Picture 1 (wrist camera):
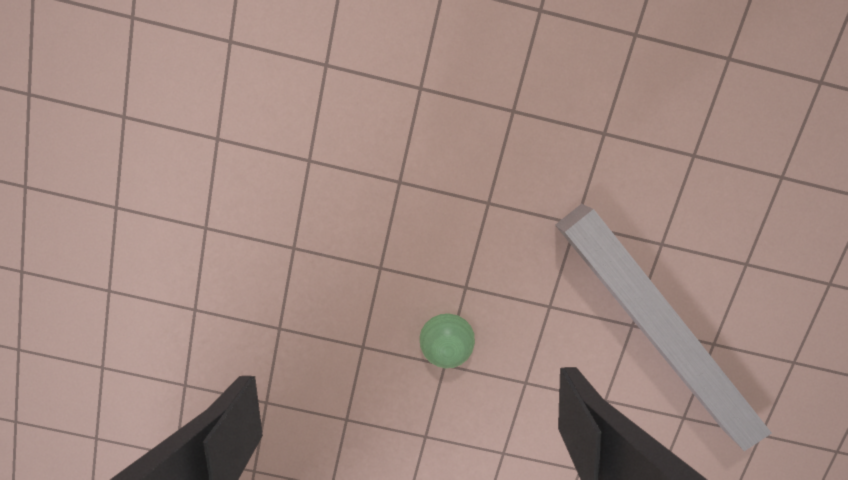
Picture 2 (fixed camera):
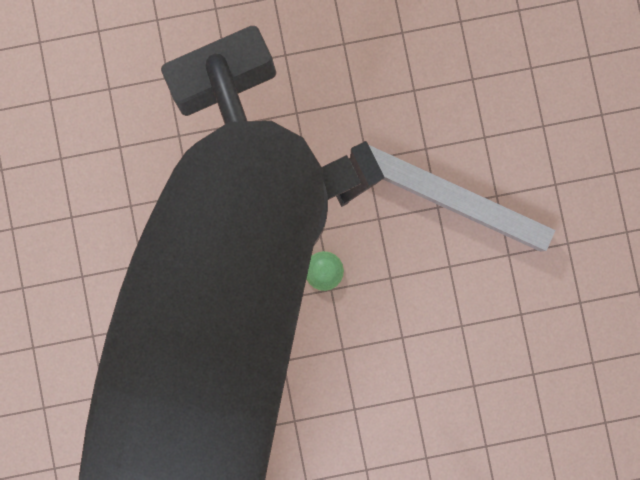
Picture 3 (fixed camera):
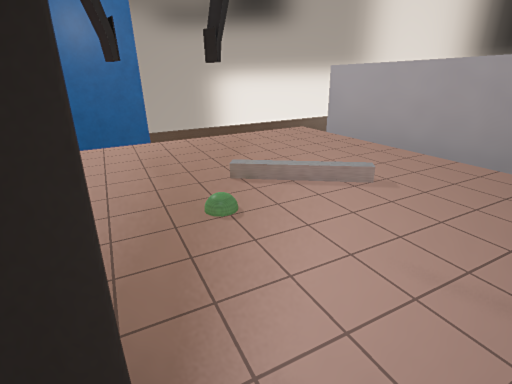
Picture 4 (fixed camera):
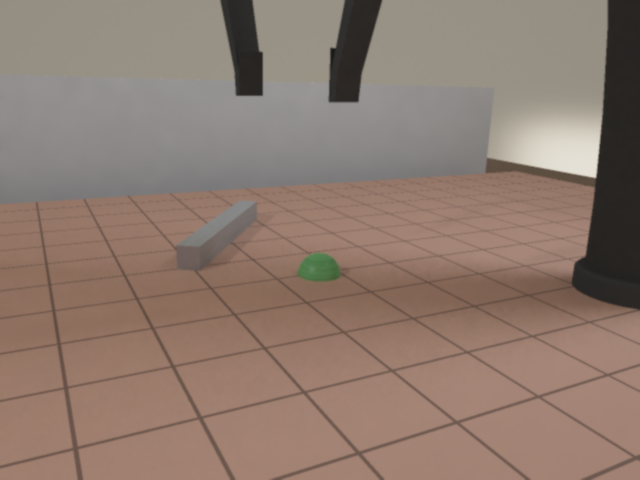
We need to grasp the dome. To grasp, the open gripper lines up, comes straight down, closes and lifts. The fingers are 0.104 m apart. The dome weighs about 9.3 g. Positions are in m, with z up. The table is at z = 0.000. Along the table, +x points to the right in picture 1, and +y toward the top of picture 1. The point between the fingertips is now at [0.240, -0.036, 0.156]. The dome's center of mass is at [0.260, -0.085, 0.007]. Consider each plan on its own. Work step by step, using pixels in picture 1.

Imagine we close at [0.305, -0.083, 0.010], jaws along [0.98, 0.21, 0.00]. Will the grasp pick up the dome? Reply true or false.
Open fingertips: [439, 357] and [590, 328]
Their height above the table: 0.010 m
Way in: a finger hits the dome at [437, 353].
Answer: false

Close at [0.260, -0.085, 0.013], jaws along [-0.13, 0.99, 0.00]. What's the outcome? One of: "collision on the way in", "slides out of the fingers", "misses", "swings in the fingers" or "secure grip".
Open fingertips: [438, 273] and [456, 415]
Their height above the table: 0.013 m
Way in: clear.
The fingers overlap it by 0.006 m from their tips.
They meet a corner or a slope.
That's too steep for friction to hold.
Answer: slides out of the fingers
